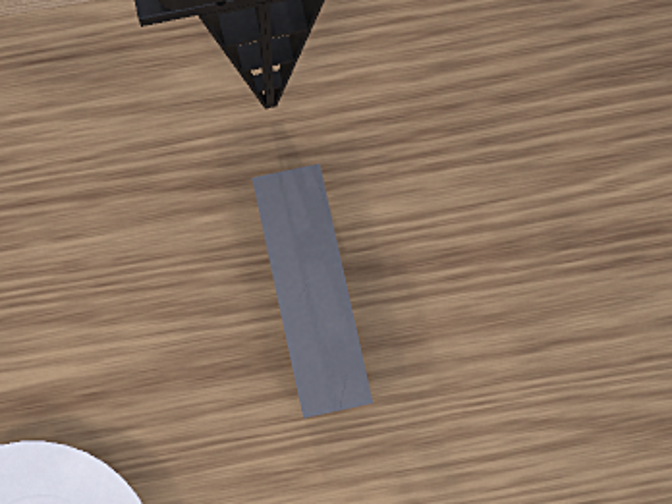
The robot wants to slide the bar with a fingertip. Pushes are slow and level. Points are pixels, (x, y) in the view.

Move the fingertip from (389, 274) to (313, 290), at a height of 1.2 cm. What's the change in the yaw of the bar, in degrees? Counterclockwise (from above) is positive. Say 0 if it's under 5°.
0
